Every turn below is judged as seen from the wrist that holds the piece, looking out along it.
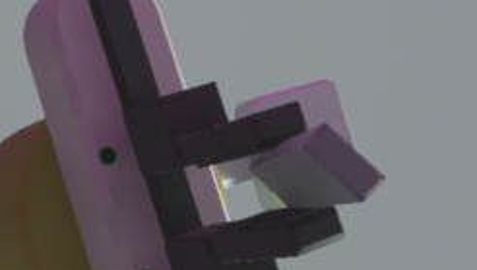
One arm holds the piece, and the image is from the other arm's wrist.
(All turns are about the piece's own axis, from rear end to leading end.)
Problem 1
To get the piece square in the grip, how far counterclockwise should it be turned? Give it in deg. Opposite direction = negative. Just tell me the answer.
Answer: 28
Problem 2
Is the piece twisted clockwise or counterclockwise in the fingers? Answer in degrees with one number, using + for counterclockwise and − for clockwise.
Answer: -28
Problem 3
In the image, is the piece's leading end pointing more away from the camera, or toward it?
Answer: toward
